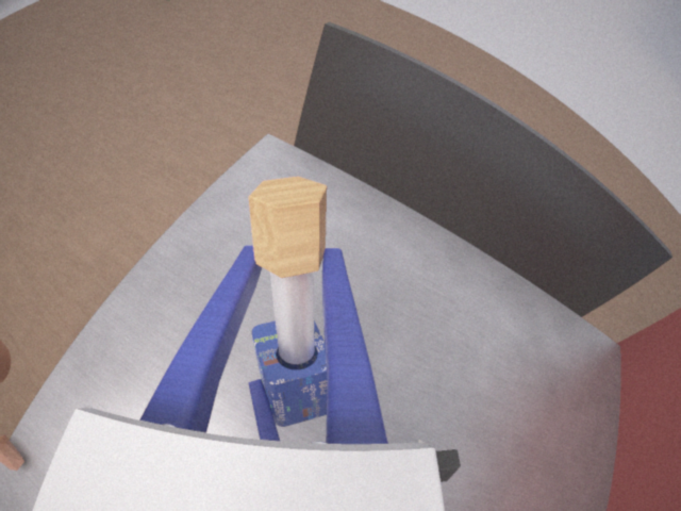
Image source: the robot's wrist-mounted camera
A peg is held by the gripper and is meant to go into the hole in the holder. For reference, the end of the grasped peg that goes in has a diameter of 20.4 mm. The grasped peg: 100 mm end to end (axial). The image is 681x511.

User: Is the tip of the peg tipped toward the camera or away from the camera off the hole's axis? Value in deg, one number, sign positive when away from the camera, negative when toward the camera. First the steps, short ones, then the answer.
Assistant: If it were straight, the peg would be seen about 40° from end-on
It's seen about 40° from end-on
Its back end leans 40 - 40 = 0°
So: 0

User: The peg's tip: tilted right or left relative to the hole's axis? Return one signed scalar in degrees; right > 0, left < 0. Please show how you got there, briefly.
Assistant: Tip at (296, 352)
50 mm back along its center line: (292, 285)
If it were straight, that would be at (292, 286)
The difference has a component of 0.6 px right
At about 2.06 px/mm, that's 0.6 / 2.06 = 0.3 mm
Its back end leans asin(0.3 / 50) = 0° that way
So: 0
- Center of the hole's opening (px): (296, 353)
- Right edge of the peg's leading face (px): (310, 351)
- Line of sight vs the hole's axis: 40 degrees
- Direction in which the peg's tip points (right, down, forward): [-0.03, 0.83, 0.56]

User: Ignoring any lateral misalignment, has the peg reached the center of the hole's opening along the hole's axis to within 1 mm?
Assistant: Yes
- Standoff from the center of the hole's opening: 0.2 mm
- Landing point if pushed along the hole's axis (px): (296, 352)
